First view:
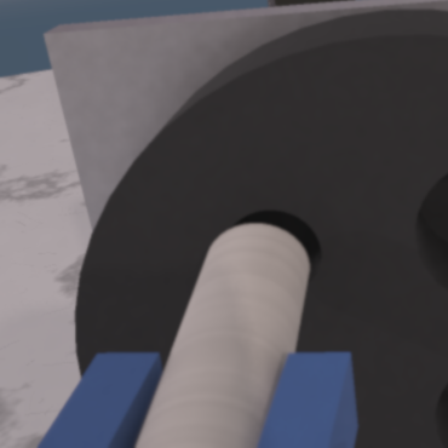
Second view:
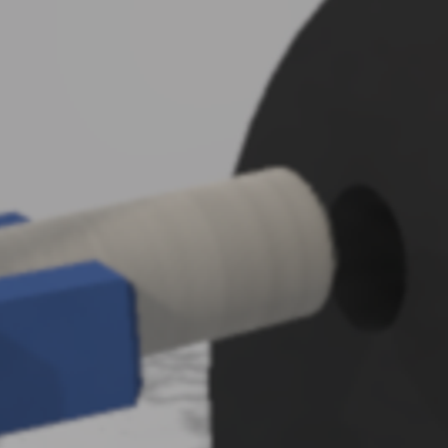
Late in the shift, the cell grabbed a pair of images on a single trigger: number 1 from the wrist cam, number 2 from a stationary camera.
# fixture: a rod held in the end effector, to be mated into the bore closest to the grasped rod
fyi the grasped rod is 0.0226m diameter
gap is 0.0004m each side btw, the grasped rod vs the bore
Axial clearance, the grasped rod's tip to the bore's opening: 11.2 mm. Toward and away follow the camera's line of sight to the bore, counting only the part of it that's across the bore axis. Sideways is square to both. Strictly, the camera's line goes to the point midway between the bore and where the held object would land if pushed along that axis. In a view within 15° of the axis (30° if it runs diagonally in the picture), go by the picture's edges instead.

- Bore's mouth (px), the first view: (272, 253)
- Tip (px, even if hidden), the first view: (259, 261)
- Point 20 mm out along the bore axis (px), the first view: (256, 298)
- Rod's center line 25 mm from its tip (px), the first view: (239, 334)
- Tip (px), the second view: (301, 238)
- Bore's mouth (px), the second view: (364, 259)
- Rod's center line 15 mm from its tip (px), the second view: (217, 258)
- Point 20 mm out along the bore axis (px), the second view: (253, 272)
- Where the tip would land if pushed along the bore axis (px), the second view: (362, 231)
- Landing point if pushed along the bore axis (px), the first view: (268, 238)
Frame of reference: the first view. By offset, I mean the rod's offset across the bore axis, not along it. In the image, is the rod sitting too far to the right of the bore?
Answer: No
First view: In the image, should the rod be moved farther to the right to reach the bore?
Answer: Yes
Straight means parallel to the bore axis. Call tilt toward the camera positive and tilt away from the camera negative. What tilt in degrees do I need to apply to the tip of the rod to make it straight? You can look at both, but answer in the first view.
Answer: -5°
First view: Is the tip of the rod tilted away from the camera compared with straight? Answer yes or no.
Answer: no
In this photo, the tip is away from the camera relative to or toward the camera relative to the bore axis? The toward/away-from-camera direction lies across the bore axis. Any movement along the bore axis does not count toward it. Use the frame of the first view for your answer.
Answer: Toward
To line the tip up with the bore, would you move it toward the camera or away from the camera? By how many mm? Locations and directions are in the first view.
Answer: 3.6 mm away
